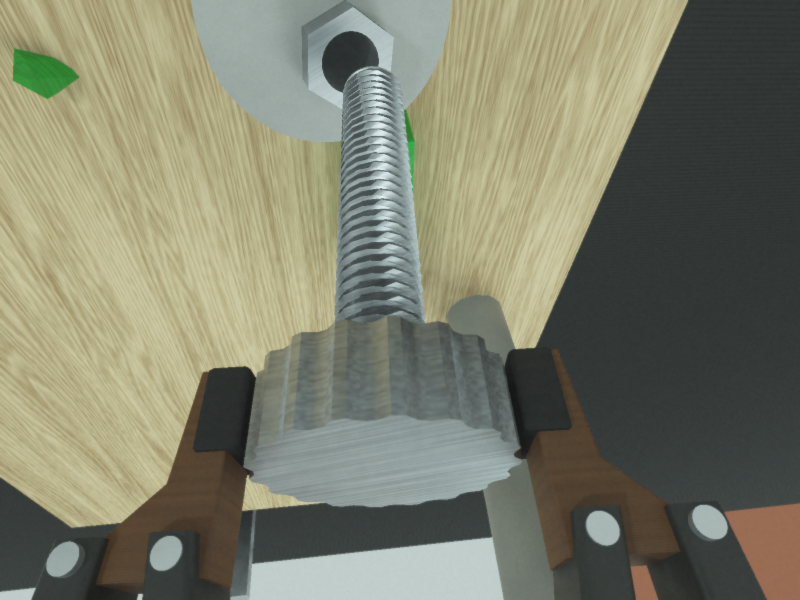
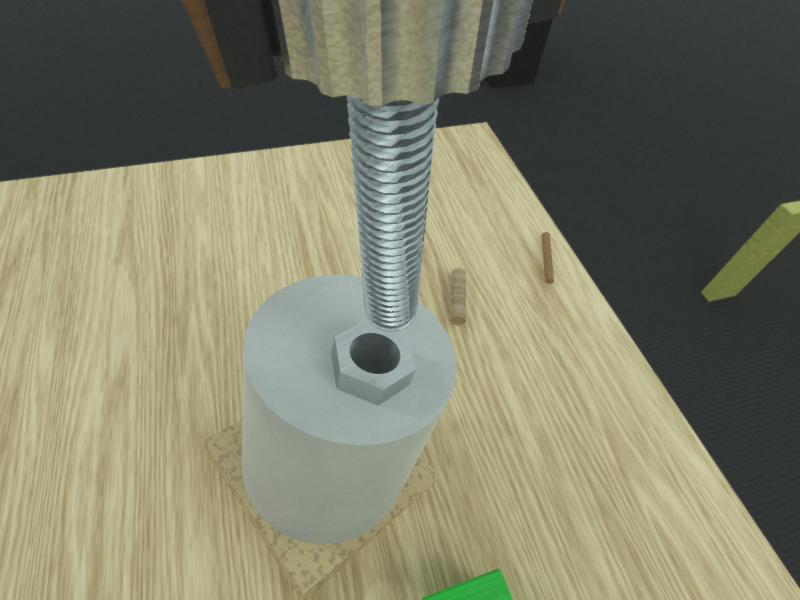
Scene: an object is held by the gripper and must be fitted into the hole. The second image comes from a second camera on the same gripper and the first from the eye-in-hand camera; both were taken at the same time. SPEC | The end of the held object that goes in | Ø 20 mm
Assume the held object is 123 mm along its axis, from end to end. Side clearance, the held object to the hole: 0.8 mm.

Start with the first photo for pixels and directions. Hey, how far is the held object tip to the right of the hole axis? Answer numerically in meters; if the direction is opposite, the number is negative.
+0.0002
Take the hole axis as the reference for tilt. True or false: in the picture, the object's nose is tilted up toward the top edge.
True
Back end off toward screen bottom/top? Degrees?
Toward screen bottom, 10°
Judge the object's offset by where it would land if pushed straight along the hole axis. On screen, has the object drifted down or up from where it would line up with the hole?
Down
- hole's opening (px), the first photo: (350, 63)
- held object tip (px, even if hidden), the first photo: (372, 93)
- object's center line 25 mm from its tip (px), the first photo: (374, 139)
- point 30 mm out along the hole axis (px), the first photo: (374, 92)
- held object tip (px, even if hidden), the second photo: (390, 309)
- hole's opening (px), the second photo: (375, 352)
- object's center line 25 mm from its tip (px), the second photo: (391, 271)
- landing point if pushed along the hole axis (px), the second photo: (376, 355)
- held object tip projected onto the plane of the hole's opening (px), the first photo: (351, 67)
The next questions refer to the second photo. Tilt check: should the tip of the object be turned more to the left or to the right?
left
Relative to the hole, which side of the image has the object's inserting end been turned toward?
Right
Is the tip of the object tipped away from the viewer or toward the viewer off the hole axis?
away
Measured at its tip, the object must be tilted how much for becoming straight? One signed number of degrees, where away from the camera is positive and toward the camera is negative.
-17°
